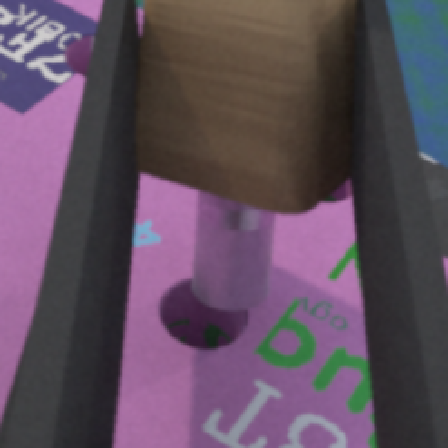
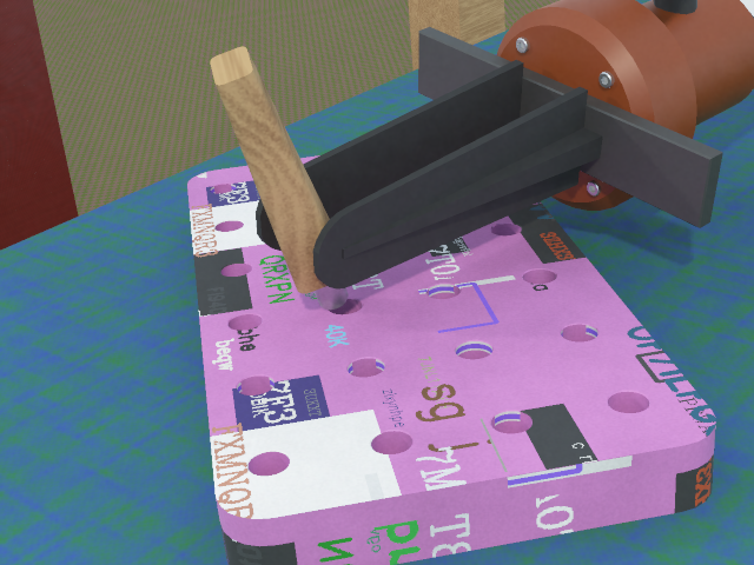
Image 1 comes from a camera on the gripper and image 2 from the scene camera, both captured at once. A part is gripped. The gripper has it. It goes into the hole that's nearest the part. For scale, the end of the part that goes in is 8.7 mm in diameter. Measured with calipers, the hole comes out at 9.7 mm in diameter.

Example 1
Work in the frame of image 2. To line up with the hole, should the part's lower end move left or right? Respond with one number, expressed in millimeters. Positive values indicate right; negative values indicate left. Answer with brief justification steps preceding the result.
Bottom at (333, 299), hole at (345, 306)
Gap along the axis ≈ 2.0 mm
Pushed straight in, it lands at (334, 305)
Its miss has a component of 10.6 px left
Scale that way ≈ 3.49 px/mm
Offset = 10.6 / 3.49 = 3.0 mm
Answer: 3.0

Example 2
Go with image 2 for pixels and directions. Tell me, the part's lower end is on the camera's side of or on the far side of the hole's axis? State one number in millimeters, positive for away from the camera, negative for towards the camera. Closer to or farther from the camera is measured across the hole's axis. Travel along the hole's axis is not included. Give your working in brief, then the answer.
Image 2: bottom at (333, 299), hole at (345, 306)
Image 1: bottom at (230, 291), hole at (203, 312)
Let g be the gap along the axis, d the offset away from image 2's camera, and s the offset to the right in image 2
s ≈ -3.0 mm
In image 2 it looks 2.3 mm out along the axis: 0.89 g + 0.46 d = 2.3
In image 1 it looks 2.4 mm across the axis (right is positive): 0.88 d - 0.48 s = 2.4
Solving: g = 2.0 mm, d = 1.1 mm
Answer: 1.1

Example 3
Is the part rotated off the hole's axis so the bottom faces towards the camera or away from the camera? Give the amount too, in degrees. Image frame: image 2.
away, 16°
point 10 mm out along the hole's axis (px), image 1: (216, 253)
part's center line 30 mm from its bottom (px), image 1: (249, 37)
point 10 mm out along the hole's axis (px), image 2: (342, 274)
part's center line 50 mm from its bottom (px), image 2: (275, 166)
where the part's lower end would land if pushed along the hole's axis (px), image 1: (227, 302)
